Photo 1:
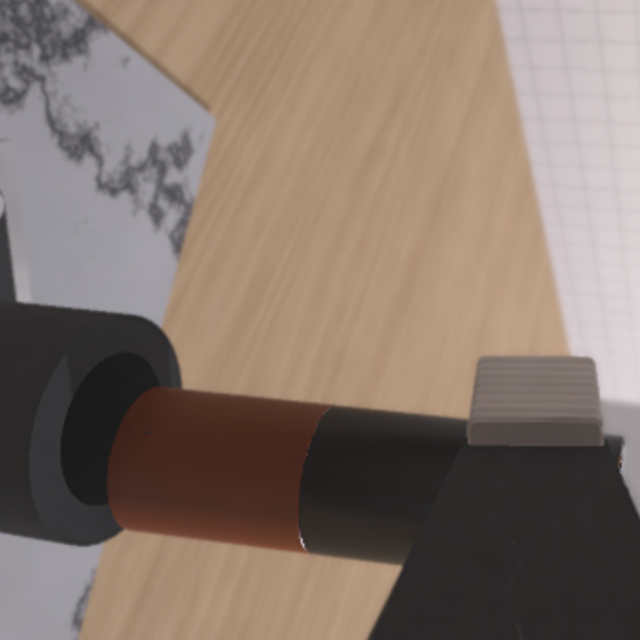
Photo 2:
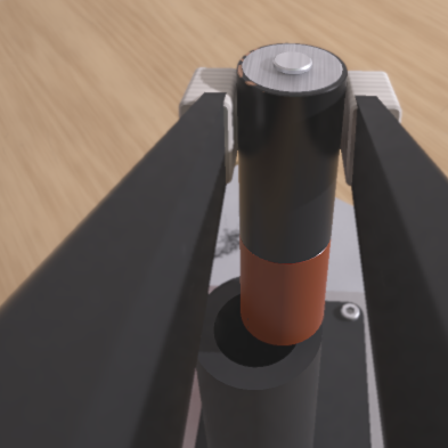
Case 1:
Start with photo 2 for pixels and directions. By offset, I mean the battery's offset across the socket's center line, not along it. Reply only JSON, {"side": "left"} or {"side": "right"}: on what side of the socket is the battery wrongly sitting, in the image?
{"side": "right"}
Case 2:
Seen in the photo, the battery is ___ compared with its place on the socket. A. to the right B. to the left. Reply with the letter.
A
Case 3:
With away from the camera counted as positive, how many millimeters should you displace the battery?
-2.8 mm
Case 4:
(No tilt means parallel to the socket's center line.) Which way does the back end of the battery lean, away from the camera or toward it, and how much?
Away from the camera, 4 degrees.
